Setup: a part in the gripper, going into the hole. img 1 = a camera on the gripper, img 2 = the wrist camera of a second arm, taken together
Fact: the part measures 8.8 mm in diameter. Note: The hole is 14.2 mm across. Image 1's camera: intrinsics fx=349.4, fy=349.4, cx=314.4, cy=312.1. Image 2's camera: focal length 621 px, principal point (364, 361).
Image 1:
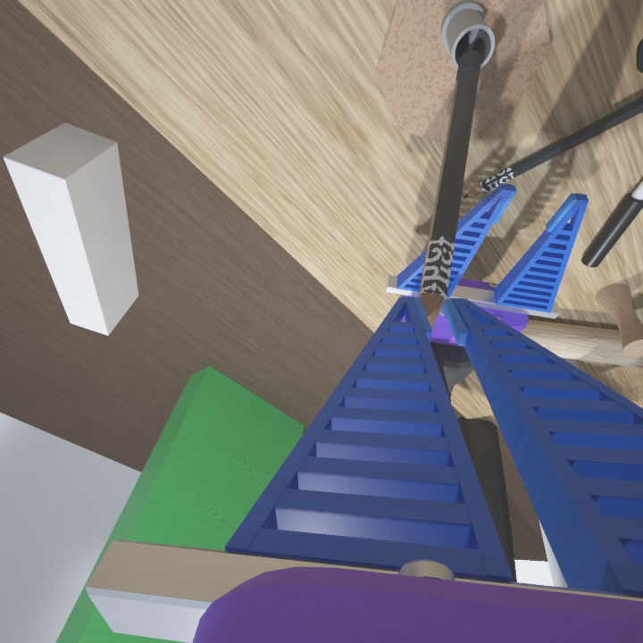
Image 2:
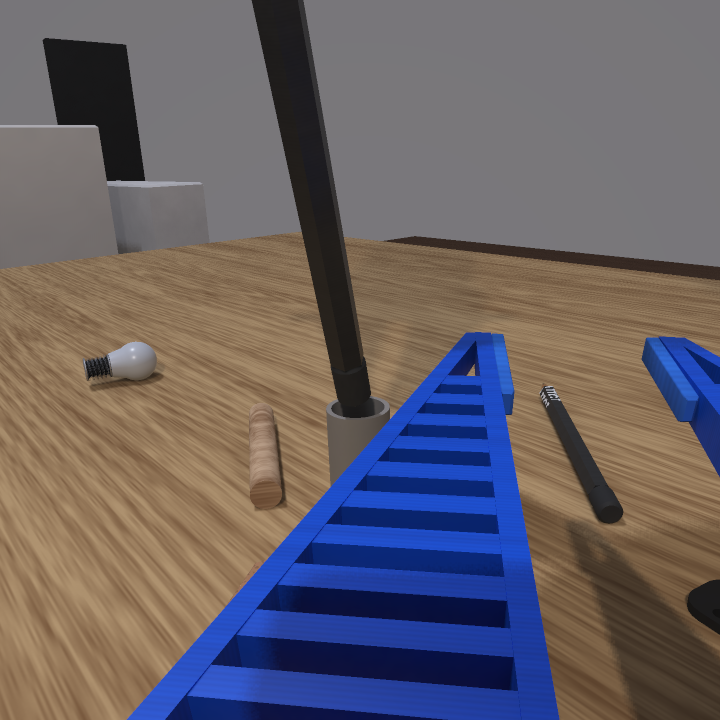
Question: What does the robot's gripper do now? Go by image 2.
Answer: Tilt the part's tail end 6 degrees right and 21 degrees to the far side, pivoting on its leading end. Move the part 0.0026 m to the far side. Then push it straight in.
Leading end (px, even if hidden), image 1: (470, 59)
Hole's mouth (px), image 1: (472, 49)
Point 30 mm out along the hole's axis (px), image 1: (481, 68)
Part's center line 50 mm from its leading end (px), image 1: (456, 147)
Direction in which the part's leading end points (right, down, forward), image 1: [0.26, -0.91, 0.34]
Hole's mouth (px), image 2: (357, 407)
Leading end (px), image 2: (354, 397)
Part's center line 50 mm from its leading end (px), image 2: (320, 221)
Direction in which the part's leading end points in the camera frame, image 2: [0.13, 0.77, 0.63]
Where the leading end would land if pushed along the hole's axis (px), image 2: (355, 411)
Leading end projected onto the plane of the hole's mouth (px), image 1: (469, 57)

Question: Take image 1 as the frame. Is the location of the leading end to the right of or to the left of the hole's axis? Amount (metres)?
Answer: Left, 0.0006 m
